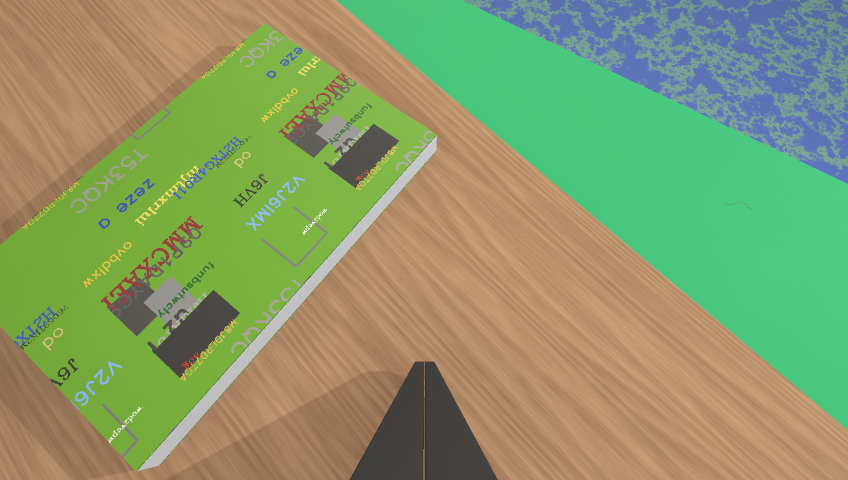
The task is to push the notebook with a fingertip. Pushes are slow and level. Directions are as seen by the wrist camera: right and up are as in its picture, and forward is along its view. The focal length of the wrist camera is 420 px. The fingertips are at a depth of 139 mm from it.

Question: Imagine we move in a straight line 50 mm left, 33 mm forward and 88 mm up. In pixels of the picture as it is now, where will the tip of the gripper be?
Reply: (302, 132)

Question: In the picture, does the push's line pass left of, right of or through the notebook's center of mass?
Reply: Right of it

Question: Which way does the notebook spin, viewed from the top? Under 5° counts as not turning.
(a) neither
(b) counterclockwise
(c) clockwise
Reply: b
